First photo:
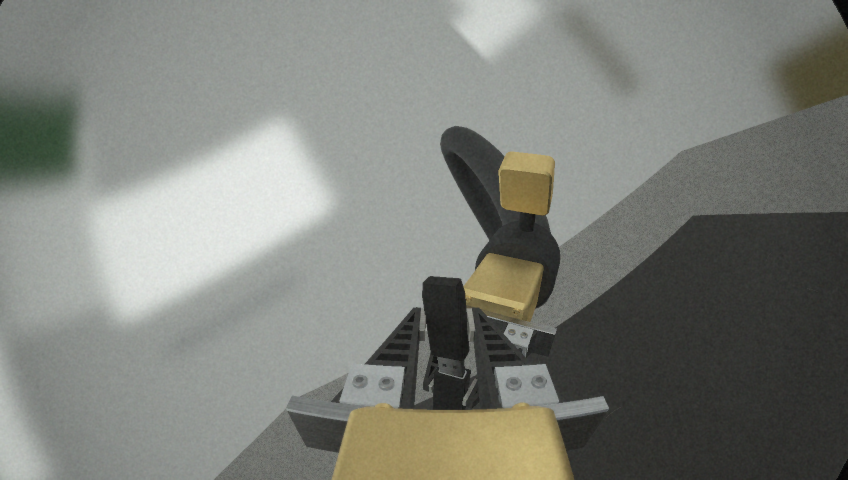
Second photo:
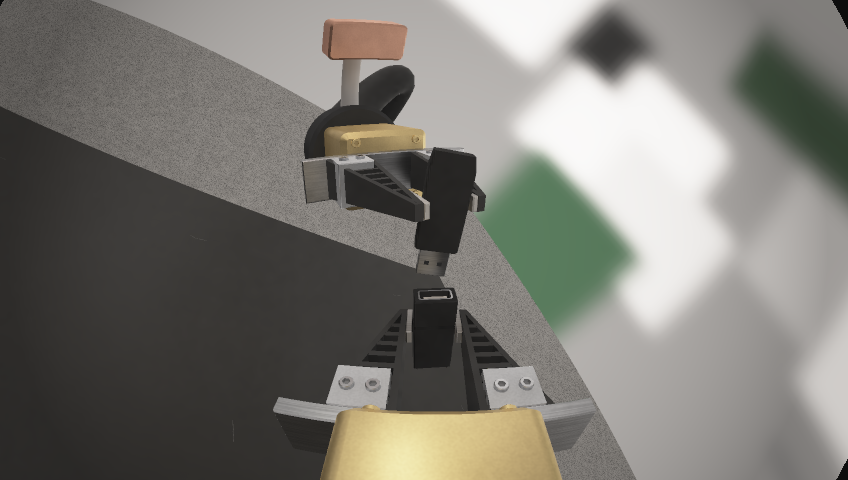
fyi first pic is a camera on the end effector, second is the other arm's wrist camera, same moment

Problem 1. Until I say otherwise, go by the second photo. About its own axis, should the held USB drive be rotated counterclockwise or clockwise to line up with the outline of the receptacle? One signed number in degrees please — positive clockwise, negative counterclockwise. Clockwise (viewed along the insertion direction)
-3
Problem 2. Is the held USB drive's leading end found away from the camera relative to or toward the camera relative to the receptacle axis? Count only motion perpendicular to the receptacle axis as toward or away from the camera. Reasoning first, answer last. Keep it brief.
The second photo: tip at (429, 272), receptacle at (435, 294)
The first photo: tip at (452, 371), receptacle at (452, 371)
Let g be the gap along the axis, d the offset away from the second photo's camera, and s the offset to the right in the second photo
s ≈ -2.6 mm
In the second photo it looks 9.1 mm out along the axis: 0.81 g + 0.59 d + 0.01 s = 9.1
In the first photo it looks -0.1 mm out along the axis: 0.69 g - 0.66 d + 0.3 s = -0.1
Solving: g = 6.8 mm, d = 6.1 mm
=> away
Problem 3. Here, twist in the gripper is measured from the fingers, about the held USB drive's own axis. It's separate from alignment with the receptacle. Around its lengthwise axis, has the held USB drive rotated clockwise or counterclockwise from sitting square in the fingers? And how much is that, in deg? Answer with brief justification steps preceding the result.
Across its tip, its midline runs from (415, 270) to (444, 274)
Square in the fingers, that would run from (417, 274) to (442, 270)
So it's rolled about 24° clockwise
=> 24 degrees clockwise
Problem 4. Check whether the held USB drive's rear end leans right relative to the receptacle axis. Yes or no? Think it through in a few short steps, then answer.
Tip at (429, 272)
50 mm back along its center line: (454, 152)
If it were straight, that would be at (434, 150)
The difference has a component of 20.6 px right
At about 2.85 px/mm, that's 20.6 / 2.85 = 7.2 mm
Its rear end leans asin(7.2 / 50) = 8° that way, so its tip points left
=> yes
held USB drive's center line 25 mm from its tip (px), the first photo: (447, 331)
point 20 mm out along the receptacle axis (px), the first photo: (454, 343)
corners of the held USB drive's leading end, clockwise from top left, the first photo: (442, 366), (465, 371), (462, 377), (439, 372)
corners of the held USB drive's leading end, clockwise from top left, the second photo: (415, 267), (443, 271), (444, 277), (415, 273)
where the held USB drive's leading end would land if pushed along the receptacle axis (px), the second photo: (429, 285)
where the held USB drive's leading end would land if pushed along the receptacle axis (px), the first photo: (451, 380)
